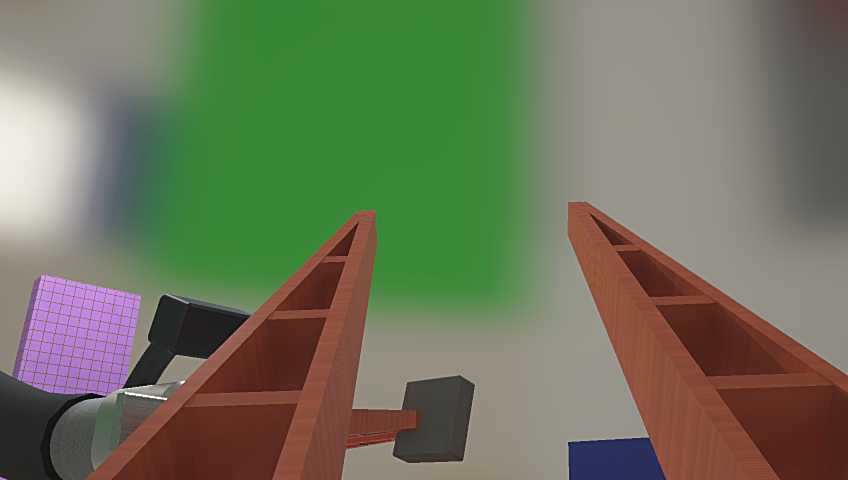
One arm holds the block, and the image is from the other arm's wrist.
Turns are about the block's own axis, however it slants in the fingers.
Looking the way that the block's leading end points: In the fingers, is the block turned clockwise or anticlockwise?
Anticlockwise
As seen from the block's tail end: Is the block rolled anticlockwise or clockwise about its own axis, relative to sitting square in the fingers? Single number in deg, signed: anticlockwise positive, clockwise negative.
13.9
